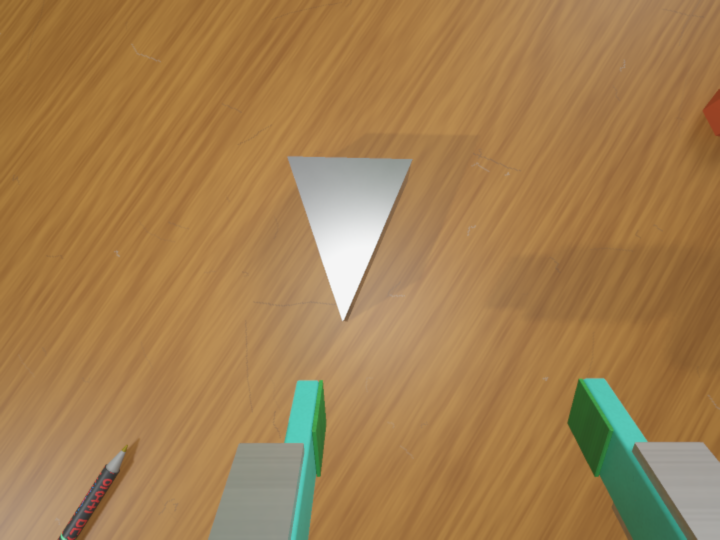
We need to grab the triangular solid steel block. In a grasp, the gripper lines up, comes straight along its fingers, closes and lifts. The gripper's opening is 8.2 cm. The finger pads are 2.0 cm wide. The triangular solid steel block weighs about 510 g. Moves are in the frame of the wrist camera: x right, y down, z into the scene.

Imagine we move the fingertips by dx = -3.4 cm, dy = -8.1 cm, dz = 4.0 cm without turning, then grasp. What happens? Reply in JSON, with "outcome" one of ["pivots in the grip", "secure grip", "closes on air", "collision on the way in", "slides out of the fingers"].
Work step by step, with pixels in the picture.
Open fingertips: (253, 183) and (447, 179)
Their height above the table: 4.2 cm
Way in: clear.
Between the pads: nothing. They close 0.6 cm short of it.
Answer: {"outcome": "closes on air"}
